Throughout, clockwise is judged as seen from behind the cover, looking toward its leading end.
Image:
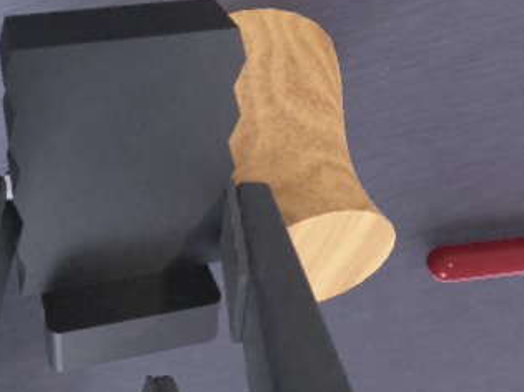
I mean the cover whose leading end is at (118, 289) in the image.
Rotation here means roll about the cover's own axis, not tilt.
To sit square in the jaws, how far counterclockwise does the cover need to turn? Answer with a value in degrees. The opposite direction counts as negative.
-16

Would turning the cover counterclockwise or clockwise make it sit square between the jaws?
clockwise
